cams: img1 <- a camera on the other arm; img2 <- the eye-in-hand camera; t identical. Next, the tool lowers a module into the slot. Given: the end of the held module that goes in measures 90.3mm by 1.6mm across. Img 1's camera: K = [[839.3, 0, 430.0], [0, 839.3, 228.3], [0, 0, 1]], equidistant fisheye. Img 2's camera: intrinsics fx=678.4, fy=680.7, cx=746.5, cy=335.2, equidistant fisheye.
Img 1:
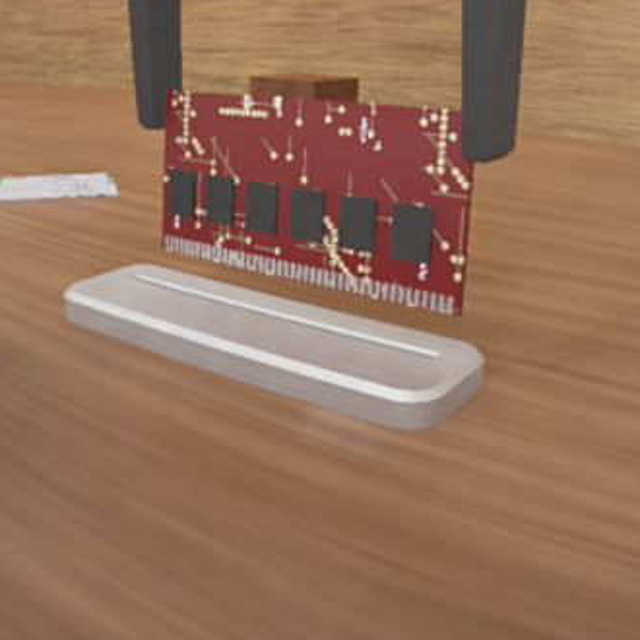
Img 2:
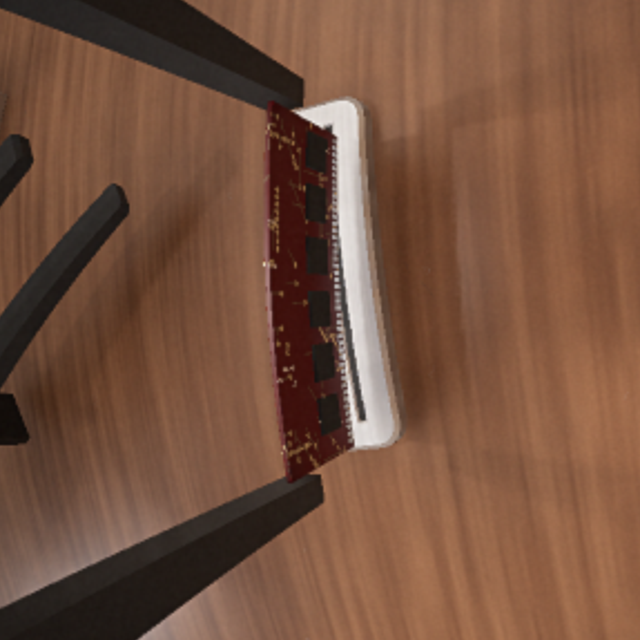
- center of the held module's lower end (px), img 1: (291, 279)
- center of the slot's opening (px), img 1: (263, 311)
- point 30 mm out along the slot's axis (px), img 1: (263, 187)
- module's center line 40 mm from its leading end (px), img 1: (299, 107)
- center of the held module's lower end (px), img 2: (337, 291)
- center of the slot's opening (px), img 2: (339, 272)
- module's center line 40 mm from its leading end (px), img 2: (272, 290)
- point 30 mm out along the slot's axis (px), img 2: (287, 273)
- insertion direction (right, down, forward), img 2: [-0.10, -0.09, 0.99]
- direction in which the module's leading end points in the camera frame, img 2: [-0.18, -0.06, 0.98]
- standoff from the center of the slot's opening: 8.5 mm
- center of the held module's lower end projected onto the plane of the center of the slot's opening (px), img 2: (350, 290)
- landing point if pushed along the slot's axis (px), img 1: (291, 313)
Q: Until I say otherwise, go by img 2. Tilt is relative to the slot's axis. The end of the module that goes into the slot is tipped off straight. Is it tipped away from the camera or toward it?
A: away
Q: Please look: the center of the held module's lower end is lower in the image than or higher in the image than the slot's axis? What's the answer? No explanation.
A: lower
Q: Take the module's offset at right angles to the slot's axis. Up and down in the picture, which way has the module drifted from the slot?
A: Down
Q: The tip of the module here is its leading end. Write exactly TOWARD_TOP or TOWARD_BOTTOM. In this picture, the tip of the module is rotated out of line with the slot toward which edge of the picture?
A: TOWARD_BOTTOM
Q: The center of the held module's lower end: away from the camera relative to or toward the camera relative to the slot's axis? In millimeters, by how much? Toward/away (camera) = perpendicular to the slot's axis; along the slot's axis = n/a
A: toward, 4.1 mm
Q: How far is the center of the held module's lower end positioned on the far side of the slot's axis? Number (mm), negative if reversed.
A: -4.1
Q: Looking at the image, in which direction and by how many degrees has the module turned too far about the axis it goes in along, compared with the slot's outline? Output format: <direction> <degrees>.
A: clockwise 4
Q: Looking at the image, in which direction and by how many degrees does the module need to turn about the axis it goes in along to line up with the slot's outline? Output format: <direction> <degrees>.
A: counterclockwise 4
